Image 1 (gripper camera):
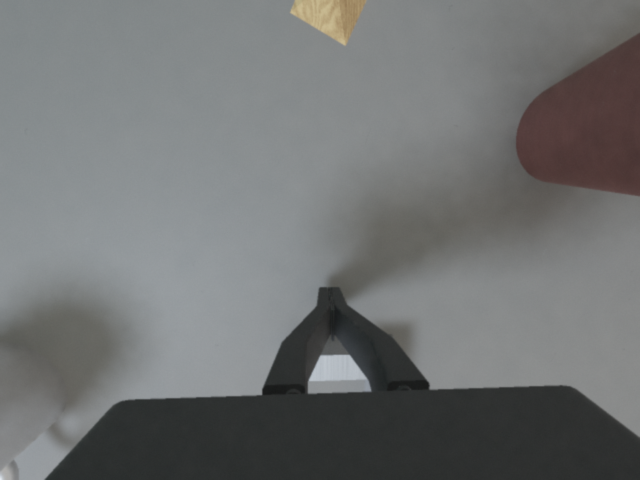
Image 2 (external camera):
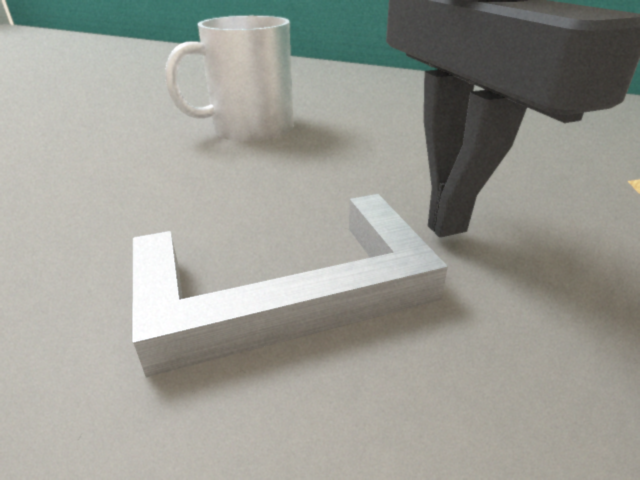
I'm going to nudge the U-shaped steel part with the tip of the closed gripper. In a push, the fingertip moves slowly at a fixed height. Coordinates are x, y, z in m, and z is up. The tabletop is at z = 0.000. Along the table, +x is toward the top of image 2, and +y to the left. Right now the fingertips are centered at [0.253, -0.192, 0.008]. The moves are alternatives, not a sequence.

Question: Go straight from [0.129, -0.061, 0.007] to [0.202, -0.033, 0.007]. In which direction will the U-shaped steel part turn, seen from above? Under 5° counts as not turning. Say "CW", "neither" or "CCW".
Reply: CW

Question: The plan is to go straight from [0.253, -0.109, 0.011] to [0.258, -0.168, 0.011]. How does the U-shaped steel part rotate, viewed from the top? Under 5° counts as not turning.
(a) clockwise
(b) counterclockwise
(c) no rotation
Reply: a
